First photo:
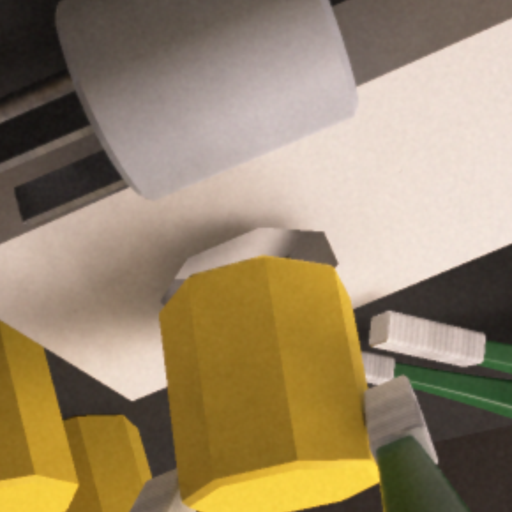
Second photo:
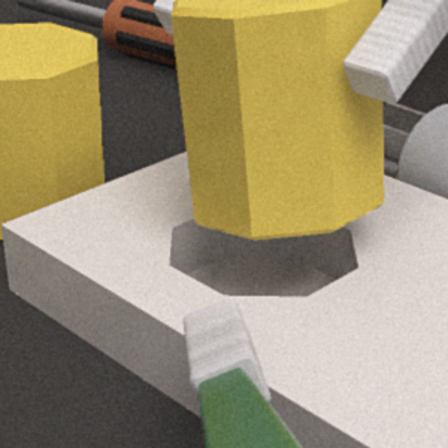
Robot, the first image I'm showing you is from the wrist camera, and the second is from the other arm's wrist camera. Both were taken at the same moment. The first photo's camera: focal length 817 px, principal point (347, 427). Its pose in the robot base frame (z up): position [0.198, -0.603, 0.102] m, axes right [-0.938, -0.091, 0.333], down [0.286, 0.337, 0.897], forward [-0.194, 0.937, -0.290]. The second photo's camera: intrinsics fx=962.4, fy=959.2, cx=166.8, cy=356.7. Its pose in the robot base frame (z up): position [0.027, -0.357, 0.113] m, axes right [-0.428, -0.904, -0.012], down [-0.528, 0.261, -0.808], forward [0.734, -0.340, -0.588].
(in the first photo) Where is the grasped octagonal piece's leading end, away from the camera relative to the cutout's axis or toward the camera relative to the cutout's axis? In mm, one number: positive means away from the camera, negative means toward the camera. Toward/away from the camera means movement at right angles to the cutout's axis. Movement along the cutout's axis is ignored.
-6.1
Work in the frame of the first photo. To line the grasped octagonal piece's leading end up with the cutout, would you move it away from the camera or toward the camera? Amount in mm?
Away, 6.1 mm
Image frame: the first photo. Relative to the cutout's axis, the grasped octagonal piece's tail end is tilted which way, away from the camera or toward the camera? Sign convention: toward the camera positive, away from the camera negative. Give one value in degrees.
-1
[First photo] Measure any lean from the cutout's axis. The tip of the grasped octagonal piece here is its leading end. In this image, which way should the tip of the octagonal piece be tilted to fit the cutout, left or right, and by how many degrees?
Left, 10 degrees
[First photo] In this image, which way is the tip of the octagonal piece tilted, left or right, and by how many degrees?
Right, 10 degrees
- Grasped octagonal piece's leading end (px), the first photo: (256, 300)
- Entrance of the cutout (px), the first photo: (252, 282)
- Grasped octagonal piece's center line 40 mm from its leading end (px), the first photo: (285, 488)
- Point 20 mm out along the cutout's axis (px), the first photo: (281, 363)
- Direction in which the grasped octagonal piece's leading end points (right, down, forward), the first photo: [-0.17, -0.95, 0.28]
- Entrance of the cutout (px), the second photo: (262, 247)
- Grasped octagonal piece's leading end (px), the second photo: (286, 204)
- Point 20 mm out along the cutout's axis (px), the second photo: (267, 155)
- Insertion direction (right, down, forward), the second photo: [0.01, 0.81, 0.59]
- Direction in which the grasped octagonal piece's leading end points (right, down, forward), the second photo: [0.12, 0.87, 0.48]
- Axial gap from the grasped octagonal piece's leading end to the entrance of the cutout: 7.6 mm
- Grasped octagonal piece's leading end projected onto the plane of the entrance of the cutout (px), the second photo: (283, 237)
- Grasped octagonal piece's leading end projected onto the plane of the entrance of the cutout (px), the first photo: (245, 269)
